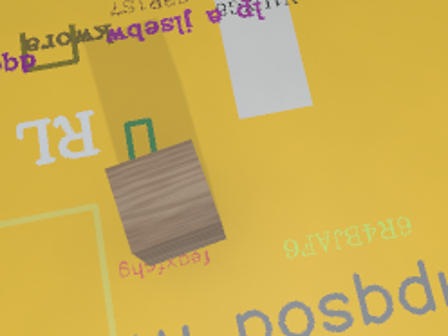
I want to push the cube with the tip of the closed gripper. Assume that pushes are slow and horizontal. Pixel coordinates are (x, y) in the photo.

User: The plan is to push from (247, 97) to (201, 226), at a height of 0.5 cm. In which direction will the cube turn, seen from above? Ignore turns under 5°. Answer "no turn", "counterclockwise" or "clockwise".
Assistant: clockwise
